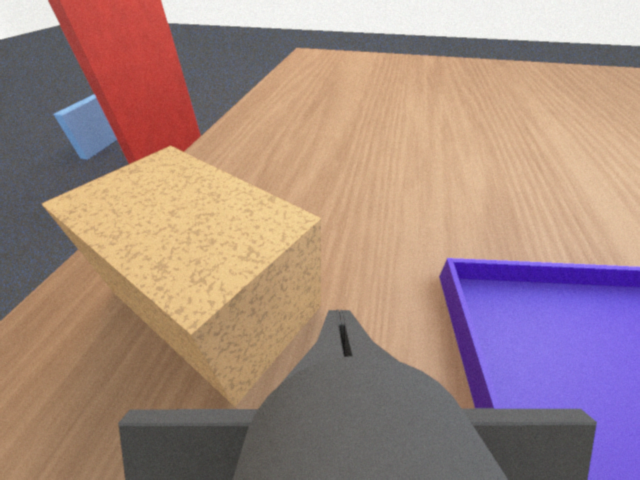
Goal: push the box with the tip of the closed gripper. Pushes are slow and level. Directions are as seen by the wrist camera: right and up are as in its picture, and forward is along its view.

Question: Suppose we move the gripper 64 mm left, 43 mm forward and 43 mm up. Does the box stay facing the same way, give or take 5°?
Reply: No.

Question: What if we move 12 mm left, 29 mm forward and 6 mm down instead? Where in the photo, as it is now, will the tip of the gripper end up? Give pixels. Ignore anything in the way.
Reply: (316, 321)

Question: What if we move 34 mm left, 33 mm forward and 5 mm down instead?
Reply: (281, 318)
